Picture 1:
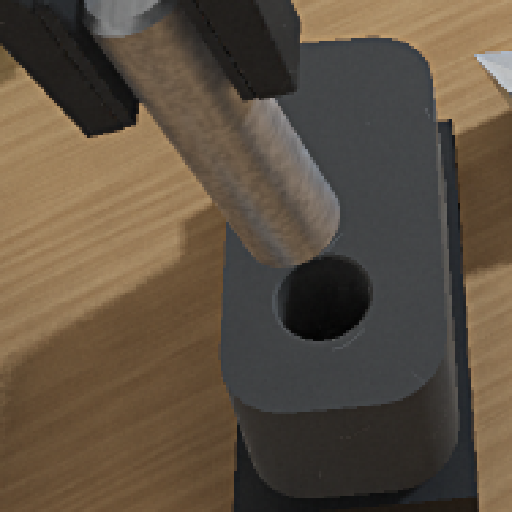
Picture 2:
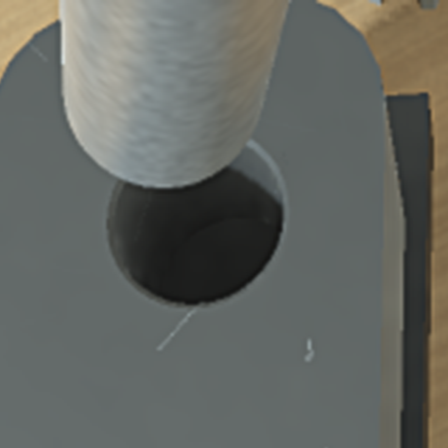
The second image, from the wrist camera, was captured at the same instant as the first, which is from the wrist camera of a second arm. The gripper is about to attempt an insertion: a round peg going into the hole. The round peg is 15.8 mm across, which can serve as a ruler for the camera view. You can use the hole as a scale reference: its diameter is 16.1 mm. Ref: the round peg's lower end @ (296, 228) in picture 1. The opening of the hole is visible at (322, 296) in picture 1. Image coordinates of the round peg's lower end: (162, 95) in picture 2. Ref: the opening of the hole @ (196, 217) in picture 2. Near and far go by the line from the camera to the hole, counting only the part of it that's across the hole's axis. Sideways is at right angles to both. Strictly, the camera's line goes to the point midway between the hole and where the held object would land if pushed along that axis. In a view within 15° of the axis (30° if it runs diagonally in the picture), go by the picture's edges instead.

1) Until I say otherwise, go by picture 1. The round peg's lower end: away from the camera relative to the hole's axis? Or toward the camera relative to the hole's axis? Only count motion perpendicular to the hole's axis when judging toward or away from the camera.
Toward
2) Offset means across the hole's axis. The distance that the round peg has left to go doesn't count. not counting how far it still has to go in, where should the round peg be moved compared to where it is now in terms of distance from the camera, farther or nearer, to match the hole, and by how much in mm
farther, 2 mm
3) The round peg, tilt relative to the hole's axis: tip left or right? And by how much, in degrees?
12.7 degrees right
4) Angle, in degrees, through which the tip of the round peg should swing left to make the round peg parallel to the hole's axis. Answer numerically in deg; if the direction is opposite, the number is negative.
12.7
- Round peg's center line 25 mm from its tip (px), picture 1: (235, 138)
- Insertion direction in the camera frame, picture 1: [0.04, 0.69, 0.72]
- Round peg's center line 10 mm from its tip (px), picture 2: (168, 42)
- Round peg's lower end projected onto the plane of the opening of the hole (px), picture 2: (210, 197)
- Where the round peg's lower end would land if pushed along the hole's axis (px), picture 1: (315, 306)
